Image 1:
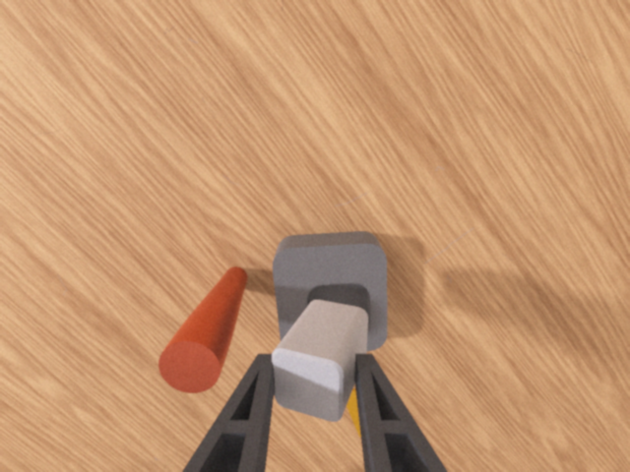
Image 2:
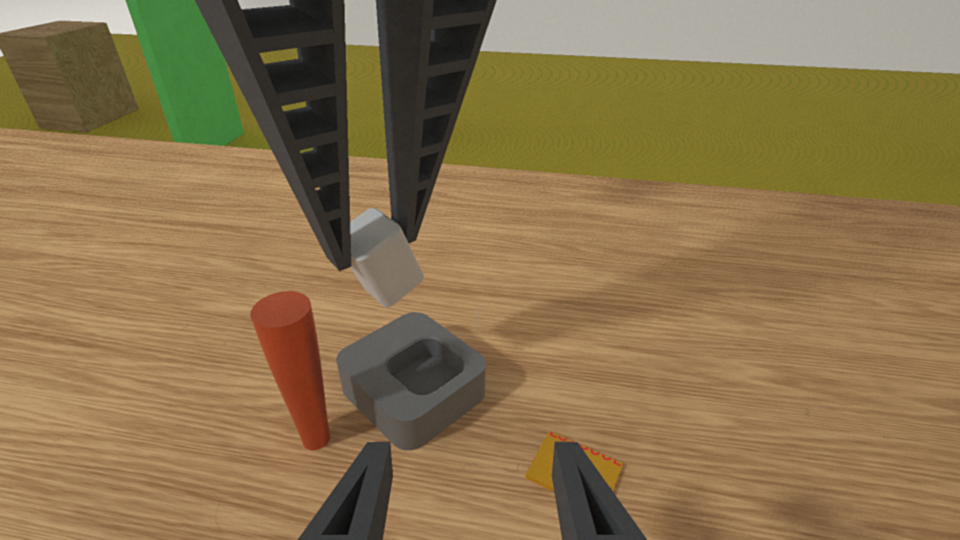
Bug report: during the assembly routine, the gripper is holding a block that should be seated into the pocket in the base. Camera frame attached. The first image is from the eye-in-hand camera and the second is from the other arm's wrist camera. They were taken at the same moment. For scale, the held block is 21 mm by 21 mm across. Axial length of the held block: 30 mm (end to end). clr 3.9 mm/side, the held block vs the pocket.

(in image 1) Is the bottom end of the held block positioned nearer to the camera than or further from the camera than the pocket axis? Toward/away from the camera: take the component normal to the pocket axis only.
Nearer

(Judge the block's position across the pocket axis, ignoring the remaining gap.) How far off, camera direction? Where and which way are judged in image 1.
15.5 mm too close to the camera.
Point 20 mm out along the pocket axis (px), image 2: (423, 329)
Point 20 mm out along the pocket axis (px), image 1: (342, 338)
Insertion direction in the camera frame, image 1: [0.01, -0.30, 0.95]
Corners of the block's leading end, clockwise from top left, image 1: (312, 299), (366, 309), (364, 357), (312, 345)
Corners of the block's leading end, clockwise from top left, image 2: (363, 285), (398, 257), (425, 278), (389, 308)

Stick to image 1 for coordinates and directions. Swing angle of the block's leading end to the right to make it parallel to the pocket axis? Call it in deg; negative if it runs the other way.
-20
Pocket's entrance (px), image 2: (425, 363)
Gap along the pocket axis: 37.2 mm
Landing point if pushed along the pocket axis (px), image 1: (333, 283)
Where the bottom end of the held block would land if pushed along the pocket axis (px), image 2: (400, 347)
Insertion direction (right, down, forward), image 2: [-0.01, 0.81, 0.58]
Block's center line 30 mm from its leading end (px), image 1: (306, 386)
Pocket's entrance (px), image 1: (339, 313)
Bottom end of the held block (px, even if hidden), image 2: (393, 281)
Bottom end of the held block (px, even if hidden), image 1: (338, 328)
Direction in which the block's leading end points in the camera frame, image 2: [0.23, 0.61, 0.75]
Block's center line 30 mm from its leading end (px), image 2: (365, 232)
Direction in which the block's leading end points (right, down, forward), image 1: [0.36, -0.32, 0.88]
